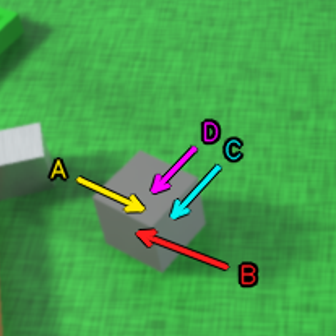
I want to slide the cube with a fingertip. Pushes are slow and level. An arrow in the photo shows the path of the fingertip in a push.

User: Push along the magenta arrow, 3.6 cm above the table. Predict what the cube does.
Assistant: It slides along with almost no turn.
